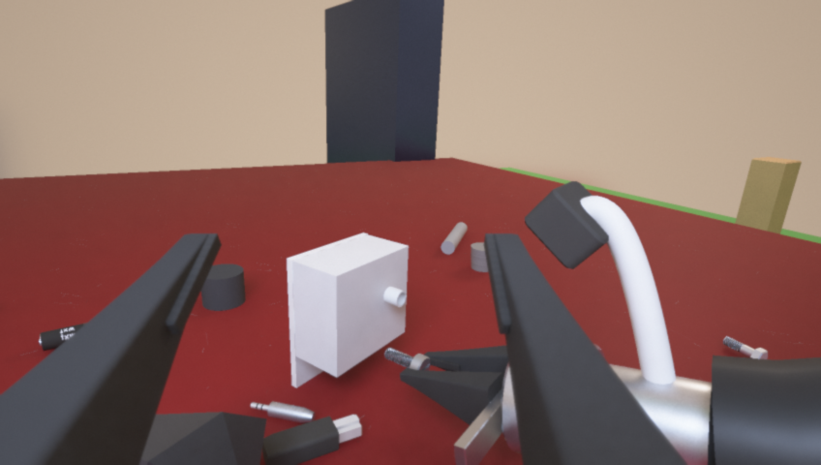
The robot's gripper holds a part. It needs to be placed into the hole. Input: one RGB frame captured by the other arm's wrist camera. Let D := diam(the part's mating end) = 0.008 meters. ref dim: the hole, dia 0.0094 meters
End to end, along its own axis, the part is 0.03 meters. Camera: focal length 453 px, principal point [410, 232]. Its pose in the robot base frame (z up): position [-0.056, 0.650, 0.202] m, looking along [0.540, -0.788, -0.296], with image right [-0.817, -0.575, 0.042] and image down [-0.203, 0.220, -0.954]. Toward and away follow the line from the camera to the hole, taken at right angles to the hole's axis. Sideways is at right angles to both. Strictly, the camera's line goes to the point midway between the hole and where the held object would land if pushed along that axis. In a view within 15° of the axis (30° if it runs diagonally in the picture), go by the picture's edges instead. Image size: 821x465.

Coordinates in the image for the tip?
[387, 352]

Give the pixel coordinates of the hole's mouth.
[401, 299]

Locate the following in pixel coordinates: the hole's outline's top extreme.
[403, 292]

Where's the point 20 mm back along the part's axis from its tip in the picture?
[411, 363]

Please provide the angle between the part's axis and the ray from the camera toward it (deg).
58

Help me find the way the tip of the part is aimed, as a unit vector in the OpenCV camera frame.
[-0.81, -0.19, 0.55]

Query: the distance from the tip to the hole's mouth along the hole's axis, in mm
3.3

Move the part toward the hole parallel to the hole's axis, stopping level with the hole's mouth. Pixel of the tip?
[384, 351]

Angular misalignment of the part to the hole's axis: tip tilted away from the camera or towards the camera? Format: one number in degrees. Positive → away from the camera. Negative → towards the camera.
+1

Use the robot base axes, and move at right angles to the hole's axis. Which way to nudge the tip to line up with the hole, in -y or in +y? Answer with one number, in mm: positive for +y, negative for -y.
-18.2

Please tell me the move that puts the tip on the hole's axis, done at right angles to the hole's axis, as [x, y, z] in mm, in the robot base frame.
[0.0, -18.2, 32.4]

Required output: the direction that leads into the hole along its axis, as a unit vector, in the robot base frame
[1.00, 0.00, 0.00]

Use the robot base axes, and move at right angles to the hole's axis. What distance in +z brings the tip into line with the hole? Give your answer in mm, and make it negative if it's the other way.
+32.4

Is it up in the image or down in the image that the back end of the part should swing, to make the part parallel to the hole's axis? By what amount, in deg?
1° down
